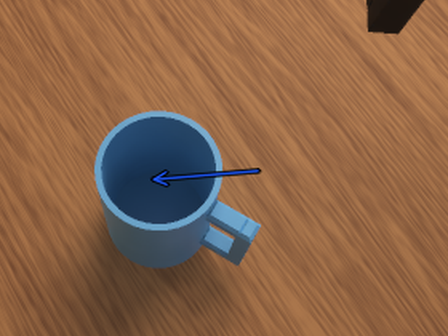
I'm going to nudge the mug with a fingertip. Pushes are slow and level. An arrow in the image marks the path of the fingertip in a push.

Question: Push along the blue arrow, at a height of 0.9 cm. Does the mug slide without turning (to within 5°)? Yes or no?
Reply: No
